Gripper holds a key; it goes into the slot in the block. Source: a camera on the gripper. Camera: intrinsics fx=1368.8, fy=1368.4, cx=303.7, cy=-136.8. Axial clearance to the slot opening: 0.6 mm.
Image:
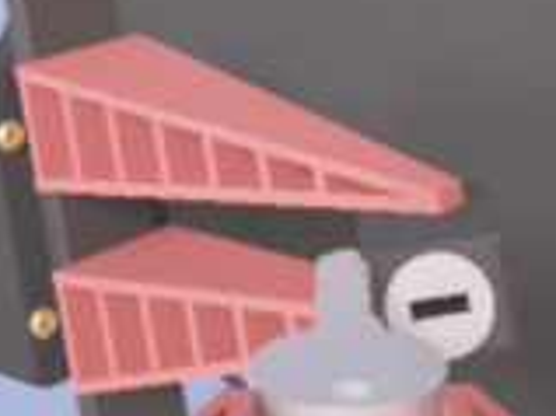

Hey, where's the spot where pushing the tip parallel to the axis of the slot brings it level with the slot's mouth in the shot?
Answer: (348, 258)
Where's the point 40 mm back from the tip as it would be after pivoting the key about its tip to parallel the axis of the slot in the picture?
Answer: (350, 392)
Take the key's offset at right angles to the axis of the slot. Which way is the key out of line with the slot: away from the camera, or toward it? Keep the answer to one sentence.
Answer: It is out of line toward the camera.
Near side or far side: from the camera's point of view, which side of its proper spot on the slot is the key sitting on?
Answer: Near side
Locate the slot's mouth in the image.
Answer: (439, 306)
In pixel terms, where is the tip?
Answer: (348, 260)
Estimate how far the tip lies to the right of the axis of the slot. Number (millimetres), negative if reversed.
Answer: -10.6
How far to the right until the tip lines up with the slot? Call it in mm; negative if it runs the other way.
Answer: 10.6
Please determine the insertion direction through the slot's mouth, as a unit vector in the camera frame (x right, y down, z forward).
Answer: [0.03, -0.02, 1.00]
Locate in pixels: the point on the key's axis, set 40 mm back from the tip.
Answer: (348, 397)
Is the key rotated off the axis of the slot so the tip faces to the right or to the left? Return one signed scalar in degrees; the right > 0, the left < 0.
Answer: 0
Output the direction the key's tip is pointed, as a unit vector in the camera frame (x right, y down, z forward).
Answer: [0.03, -0.03, 1.00]
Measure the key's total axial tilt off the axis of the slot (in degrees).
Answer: 1 deg
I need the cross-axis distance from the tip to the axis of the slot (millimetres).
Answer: 12.7 mm
